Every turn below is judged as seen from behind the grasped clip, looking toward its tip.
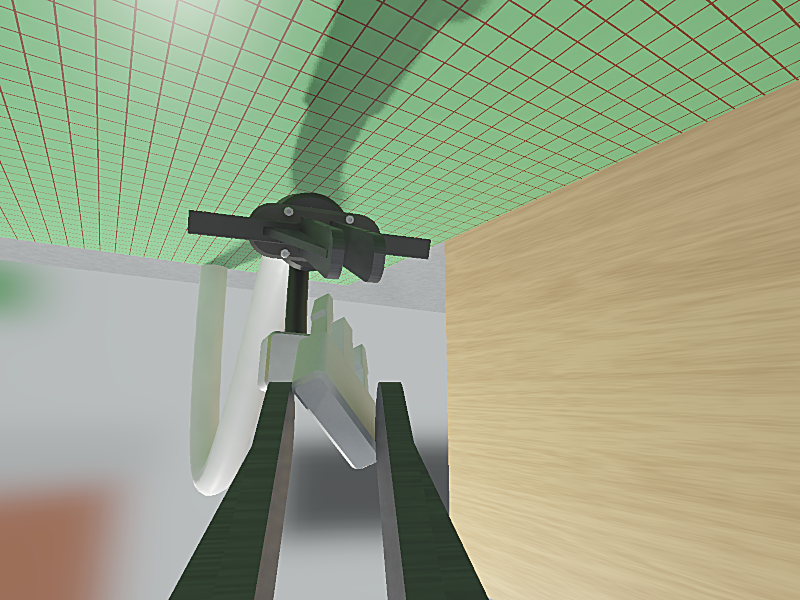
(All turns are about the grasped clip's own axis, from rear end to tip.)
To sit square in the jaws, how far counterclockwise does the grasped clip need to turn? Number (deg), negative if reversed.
-31
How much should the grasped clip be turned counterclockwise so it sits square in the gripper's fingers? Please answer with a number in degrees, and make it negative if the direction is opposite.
-31
